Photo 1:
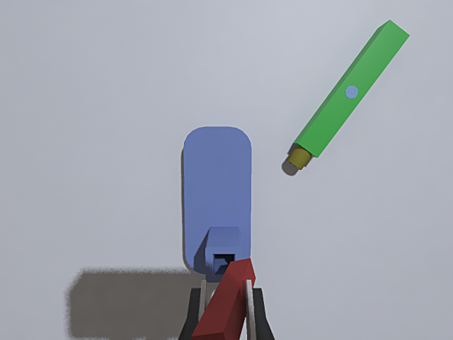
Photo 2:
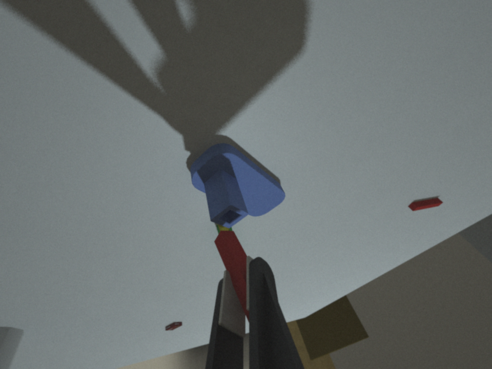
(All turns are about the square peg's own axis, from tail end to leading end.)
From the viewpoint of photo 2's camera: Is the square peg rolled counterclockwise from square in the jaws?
yes
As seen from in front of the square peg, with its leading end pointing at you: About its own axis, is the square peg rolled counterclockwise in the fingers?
no
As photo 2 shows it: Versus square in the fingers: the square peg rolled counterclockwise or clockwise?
counterclockwise
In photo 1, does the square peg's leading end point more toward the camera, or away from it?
away
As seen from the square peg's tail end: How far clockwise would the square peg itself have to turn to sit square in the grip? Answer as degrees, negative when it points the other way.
16
